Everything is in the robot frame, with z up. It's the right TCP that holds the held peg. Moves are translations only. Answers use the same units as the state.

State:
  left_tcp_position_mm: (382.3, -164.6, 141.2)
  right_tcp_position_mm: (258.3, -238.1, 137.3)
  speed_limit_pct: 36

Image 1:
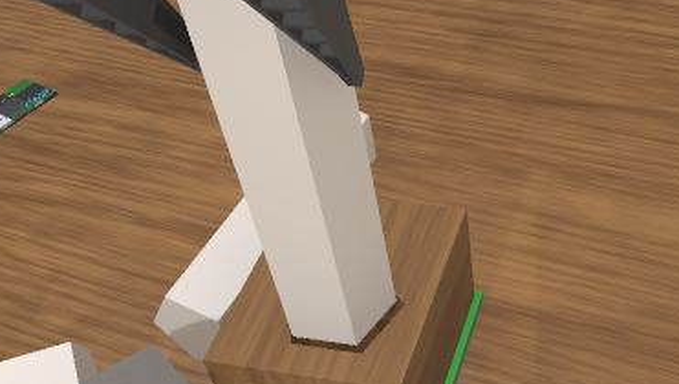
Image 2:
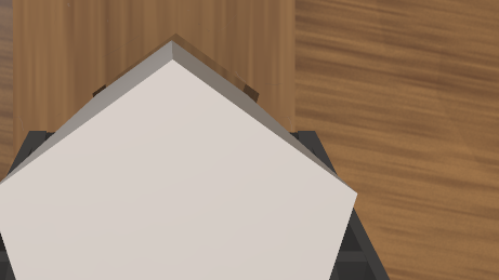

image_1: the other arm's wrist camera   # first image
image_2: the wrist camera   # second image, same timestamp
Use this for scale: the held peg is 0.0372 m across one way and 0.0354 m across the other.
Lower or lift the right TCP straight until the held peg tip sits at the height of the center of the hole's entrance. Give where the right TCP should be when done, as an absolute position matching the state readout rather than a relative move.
(258.3, -238.1, 136.1)
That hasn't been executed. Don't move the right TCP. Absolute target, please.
(258.3, -238.1, 137.3)
